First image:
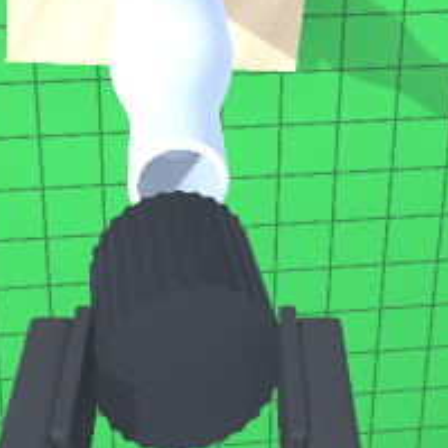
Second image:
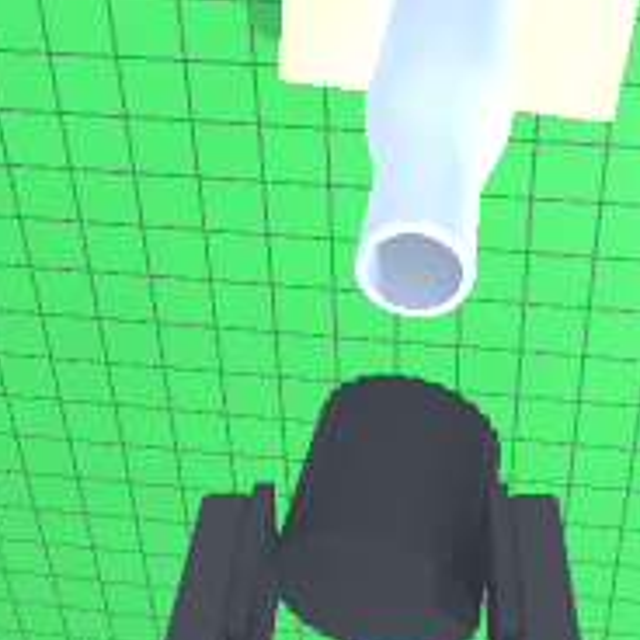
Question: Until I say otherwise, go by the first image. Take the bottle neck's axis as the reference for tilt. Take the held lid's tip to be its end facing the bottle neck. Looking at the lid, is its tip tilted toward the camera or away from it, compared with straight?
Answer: away
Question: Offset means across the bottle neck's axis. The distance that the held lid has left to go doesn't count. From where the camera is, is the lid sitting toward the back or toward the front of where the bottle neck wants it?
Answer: front
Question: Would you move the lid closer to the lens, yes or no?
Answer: No
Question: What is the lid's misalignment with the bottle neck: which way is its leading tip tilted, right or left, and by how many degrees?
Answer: Left, 6 degrees
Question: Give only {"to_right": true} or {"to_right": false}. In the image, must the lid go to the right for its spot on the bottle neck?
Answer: {"to_right": true}
